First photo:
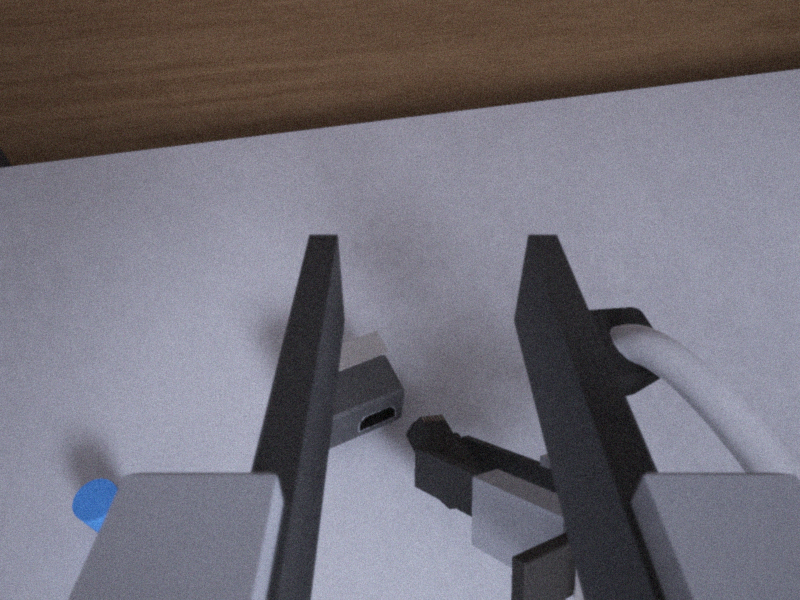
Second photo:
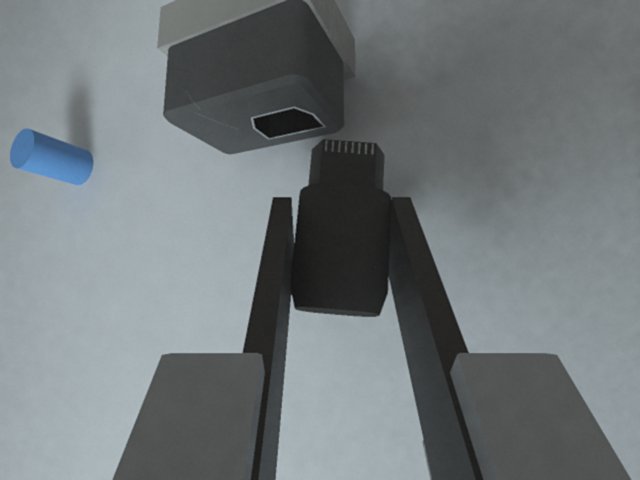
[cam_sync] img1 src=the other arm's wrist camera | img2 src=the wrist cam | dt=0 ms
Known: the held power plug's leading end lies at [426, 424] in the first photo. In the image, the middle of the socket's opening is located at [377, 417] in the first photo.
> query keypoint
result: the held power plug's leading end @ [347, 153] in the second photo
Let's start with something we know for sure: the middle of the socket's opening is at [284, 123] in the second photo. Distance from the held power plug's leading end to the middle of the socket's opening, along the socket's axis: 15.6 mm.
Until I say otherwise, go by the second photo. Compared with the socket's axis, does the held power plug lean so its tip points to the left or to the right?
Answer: Right
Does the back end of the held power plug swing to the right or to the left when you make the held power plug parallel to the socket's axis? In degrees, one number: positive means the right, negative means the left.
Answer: +5
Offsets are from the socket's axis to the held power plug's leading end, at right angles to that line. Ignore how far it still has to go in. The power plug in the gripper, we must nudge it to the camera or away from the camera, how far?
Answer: Away from the camera, 11.2 mm.
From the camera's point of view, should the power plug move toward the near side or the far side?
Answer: Toward the far side.
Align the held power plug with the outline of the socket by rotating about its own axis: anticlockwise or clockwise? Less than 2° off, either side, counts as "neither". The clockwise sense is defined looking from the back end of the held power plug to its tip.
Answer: Anticlockwise
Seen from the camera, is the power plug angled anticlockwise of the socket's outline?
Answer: No
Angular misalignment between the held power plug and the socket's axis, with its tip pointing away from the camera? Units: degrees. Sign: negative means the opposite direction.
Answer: +6
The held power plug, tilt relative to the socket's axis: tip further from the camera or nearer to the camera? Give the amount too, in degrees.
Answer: Further, 6°
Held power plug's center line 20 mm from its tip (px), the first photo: [442, 452]
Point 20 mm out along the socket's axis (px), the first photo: [392, 448]
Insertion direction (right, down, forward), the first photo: [-0.44, -0.72, 0.54]
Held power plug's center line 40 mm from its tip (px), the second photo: [338, 282]
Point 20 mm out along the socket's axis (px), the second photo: [283, 179]
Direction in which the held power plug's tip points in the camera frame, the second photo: [0.08, -0.96, 0.27]
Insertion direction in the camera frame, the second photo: [0.00, -0.99, 0.17]
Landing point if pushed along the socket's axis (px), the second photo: [347, 106]
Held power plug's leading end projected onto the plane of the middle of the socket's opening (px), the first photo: [413, 401]
